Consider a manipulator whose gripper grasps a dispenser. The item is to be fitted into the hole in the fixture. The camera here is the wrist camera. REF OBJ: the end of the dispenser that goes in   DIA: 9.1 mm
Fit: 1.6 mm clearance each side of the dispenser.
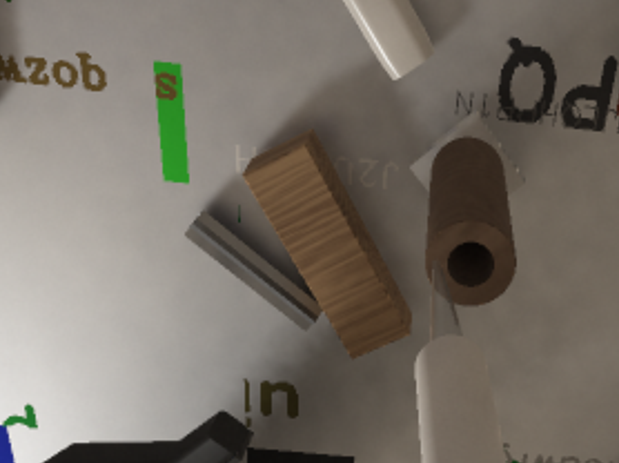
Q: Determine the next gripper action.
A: Tilt the dispenser's rear end 4 degrees to the left, pivoting on its tip. Shift the dispenser 8.9 mm to the right and 2.4 mm further from the camera. Then guide it straight in.

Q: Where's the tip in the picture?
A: (436, 262)

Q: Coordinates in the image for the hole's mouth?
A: (470, 264)

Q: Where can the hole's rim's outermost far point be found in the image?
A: (470, 286)

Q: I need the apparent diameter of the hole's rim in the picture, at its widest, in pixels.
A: 47

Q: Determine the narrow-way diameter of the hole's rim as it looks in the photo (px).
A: 45

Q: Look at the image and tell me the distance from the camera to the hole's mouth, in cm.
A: 24.5 cm

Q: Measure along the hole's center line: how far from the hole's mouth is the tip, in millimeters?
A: 4.4 mm

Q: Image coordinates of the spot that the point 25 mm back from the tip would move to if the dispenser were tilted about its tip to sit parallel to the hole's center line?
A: (434, 304)

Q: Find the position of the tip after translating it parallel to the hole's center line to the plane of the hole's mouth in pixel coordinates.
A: (436, 255)
